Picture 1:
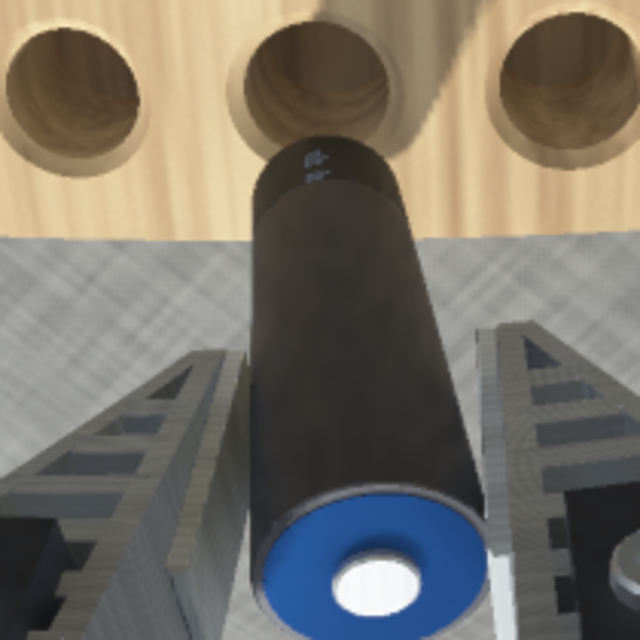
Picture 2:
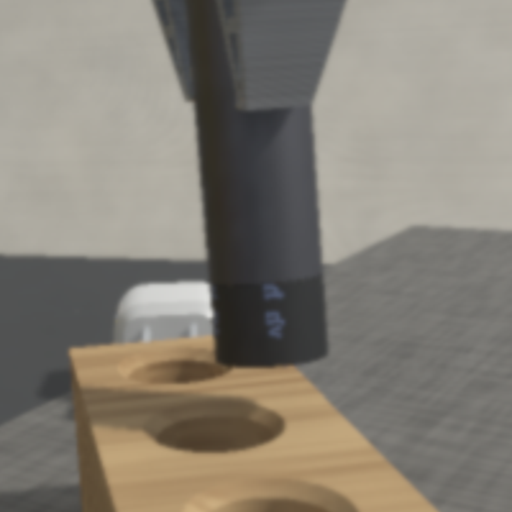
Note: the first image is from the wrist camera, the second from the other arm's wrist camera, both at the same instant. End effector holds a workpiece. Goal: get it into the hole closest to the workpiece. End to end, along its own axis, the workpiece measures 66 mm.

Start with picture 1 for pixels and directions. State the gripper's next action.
Swing the workpiece's back end 8° left and 3° farther from the camera, pivoting on its tip. Shift the workpiece 4.2 mm left and 9.5 mm closer to the camera. Then guide it straight in.
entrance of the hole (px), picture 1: (314, 96)
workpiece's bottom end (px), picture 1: (326, 202)
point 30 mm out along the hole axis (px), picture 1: (287, 203)
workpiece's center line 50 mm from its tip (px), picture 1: (359, 455)
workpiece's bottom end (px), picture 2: (271, 358)
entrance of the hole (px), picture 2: (214, 425)
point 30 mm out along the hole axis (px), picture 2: (207, 242)
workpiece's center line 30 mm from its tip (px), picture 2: (257, 171)
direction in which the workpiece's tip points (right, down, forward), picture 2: [0.10, 0.99, 0.14]
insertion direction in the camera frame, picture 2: [0.06, 0.96, 0.27]
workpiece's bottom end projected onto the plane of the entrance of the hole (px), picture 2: (272, 415)
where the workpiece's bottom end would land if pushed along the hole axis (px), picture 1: (332, 168)
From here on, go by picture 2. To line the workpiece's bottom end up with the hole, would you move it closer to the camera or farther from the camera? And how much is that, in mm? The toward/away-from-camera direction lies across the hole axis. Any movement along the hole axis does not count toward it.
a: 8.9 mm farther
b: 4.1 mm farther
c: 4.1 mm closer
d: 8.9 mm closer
c
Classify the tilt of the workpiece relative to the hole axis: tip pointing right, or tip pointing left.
right
